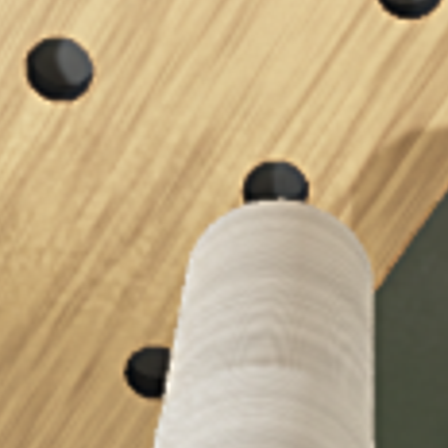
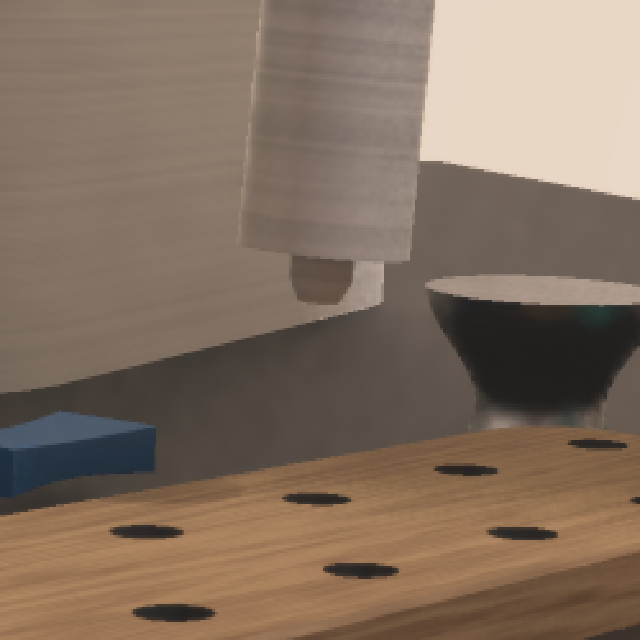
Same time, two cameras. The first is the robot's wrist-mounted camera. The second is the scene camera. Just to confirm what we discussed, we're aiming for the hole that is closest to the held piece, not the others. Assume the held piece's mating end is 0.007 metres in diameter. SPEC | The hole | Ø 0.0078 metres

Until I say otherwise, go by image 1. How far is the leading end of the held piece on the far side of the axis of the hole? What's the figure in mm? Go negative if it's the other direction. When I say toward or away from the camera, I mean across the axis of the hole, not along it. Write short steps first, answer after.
Image 1: tip at [281, 257], hole at [275, 191]
Image 2: tip at [318, 302], hole at [316, 498]
Let g be the gap along the axis, d the offset away from image 1's camera, and s the offset to the right in image 1
s ≈ 0.5 mm
In image 1 it looks 6.9 mm out along the axis: 0.4 g + 0.92 d = 6.9
In image 2 it looks 21.8 mm out along the axis: 0.98 g + 0.18 d + 0.02 s = 21.8
Solving: g = 22.7 mm, d = -2.4 mm
Final answer: -2.4
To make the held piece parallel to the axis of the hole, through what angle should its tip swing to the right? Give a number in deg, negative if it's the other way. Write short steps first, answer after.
Tip at [281, 257]
30 mm back along its center line: [268, 414]
If it were straight, that would be at [284, 403]
The difference has a component of 16.8 px to the left
At about 11.1 px/mm, that's 16.8 / 11.1 = 1.5 mm
Its rear end leans asin(1.5 / 30) = 3° that way, so its tip points to the right
Final answer: -3
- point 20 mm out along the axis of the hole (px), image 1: [276, 267]
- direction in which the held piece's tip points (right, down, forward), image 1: [0.05, -0.55, 0.83]
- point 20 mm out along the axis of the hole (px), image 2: [324, 323]
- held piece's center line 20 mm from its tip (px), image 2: [336, 123]
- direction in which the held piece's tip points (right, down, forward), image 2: [-0.11, 0.99, 0.05]
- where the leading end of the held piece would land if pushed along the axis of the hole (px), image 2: [309, 502]
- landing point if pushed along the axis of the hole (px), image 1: [279, 171]
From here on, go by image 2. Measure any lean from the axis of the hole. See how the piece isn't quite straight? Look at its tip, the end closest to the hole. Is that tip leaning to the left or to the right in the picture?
Left
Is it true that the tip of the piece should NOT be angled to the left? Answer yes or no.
yes
